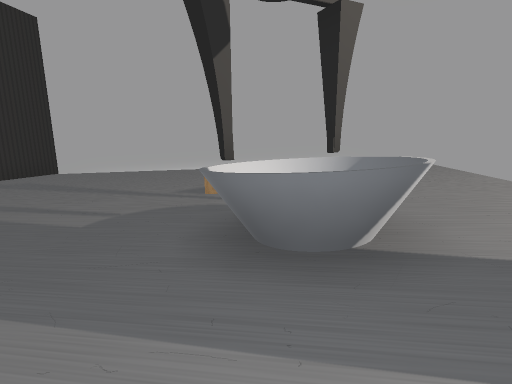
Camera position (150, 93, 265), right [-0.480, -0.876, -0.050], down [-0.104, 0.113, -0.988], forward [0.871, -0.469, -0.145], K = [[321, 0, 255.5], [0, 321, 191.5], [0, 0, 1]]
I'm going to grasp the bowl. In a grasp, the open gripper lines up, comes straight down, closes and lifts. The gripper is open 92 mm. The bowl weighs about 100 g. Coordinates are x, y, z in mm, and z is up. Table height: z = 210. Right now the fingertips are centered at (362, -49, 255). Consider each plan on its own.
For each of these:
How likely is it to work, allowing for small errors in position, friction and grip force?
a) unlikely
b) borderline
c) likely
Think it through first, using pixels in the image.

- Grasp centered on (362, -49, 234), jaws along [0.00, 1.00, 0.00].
Open fingertips: (233, 188) and (330, 177)
Their height above the table: 24 mm
Way in: a finger hits the bowl at (230, 163).
Answer: a

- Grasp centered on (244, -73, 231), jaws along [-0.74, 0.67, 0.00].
Open fingertips: (500, 225) and (430, 189)
Their height above the table: 21 mm
Way in: clear.
Between the pads: nothing. They close 5 mm to the side of it.
Answer: a
